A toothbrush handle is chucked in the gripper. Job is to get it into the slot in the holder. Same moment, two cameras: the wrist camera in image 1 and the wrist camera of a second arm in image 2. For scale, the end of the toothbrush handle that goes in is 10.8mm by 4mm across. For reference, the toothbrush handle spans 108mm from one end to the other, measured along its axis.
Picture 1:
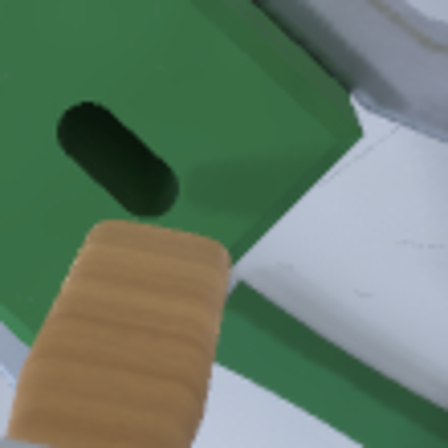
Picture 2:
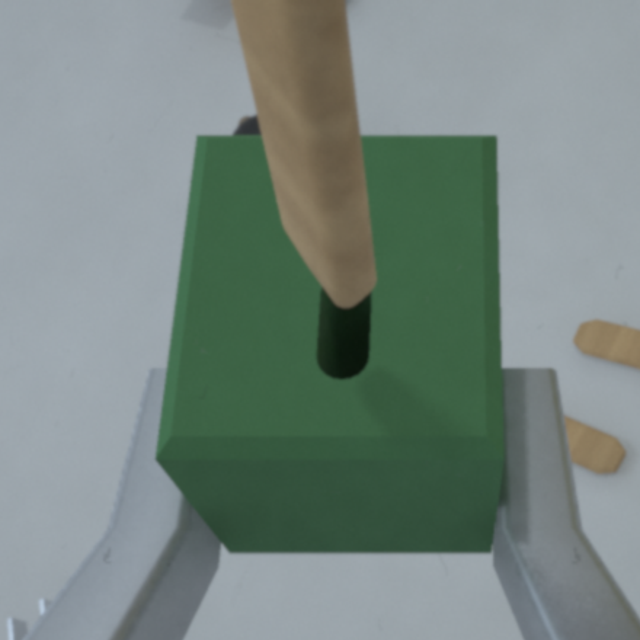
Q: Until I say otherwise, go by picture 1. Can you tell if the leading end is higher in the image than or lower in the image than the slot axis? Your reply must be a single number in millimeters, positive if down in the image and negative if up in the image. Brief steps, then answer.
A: Leading end at (162, 243), slot at (117, 160)
Gap along the axis ≈ 16.6 mm
Pushed straight in, it lands at (162, 187)
Its miss has a component of 26.3 px down in the image
Scale that way ≈ 11.66 px/mm
Offset = 26.3 / 11.66 = 2.3 mm
Final answer: 2.3
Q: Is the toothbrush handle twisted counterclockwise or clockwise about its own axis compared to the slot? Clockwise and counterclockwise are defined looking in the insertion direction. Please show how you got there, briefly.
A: Across its leading end, its midline runs from (120, 234) to (203, 251)
Matched to the slot, that would run from (131, 213) to (192, 272)
So it's rolled about 34° counterclockwise
Final answer: Counterclockwise
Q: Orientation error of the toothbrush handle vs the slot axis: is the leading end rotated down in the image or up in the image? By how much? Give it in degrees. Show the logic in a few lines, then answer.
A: Leading end at (162, 243)
30 mm back along its center line: (127, 346)
If it were straight, that would be at (160, 378)
The difference has a component of 30.3 px up in the image
At about 15.48 px/mm, that's 30.3 / 15.48 = 2.0 mm
Its tail end leans asin(2.0 / 30) = 4° that way, so its leading end points down in the image
Final answer: Down, 4°
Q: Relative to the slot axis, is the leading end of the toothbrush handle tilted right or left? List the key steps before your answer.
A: Leading end at (162, 243)
30 mm back along its center line: (127, 346)
If it were straight, that would be at (160, 378)
The difference has a component of 32.8 px left
At about 16.08 px/mm, that's 32.8 / 16.08 = 2.0 mm
Its tail end leans asin(2.0 / 30) = 4° that way, so its leading end points right
Final answer: Right
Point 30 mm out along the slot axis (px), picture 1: (107, 264)
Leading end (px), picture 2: (333, 278)
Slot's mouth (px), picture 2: (344, 324)
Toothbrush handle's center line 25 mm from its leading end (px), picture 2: (292, 41)
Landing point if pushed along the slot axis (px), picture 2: (352, 363)
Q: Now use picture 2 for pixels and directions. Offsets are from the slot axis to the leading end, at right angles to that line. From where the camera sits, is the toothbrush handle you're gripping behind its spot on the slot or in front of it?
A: In front
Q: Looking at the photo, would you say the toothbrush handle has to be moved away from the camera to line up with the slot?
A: Yes
